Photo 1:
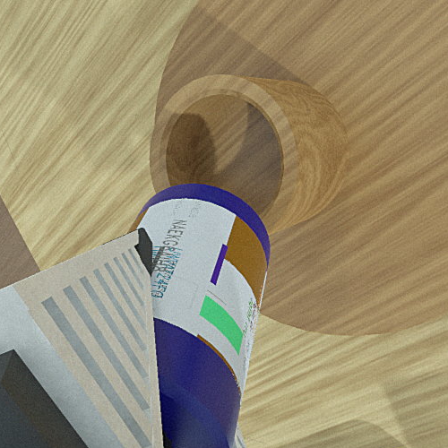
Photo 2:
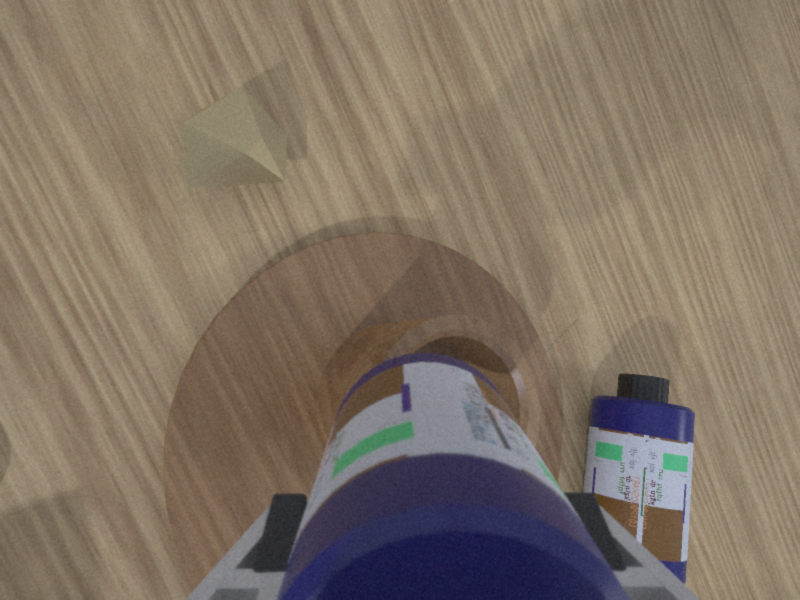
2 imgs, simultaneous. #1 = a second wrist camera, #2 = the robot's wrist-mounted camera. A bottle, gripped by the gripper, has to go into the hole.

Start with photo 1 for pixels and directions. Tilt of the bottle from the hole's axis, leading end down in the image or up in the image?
up
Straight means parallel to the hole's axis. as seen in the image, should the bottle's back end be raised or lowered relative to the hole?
it should be raised.
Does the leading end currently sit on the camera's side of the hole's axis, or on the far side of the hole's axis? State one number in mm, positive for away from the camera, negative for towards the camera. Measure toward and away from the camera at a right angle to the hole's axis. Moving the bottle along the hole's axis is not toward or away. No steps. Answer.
-0.8
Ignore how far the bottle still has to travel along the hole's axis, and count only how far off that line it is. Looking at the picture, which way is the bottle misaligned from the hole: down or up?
Down
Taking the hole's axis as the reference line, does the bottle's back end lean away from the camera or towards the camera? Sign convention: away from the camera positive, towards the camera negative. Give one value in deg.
-13
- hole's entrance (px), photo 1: (216, 163)
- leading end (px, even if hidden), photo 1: (202, 240)
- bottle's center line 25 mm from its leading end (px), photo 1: (183, 288)
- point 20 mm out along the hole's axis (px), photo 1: (184, 168)
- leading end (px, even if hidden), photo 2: (422, 437)
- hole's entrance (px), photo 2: (460, 414)
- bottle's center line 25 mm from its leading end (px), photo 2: (428, 483)
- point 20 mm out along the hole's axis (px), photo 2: (498, 421)
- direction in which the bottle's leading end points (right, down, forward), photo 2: [-0.01, -0.13, 0.99]
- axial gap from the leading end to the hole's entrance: 21.3 mm
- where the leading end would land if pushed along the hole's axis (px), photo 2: (388, 427)
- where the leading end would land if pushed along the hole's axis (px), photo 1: (234, 229)
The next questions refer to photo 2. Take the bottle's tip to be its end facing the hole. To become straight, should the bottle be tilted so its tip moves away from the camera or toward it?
It should be tilted so its tip moves toward the camera.
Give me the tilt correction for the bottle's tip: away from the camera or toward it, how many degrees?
Toward the camera, 21°
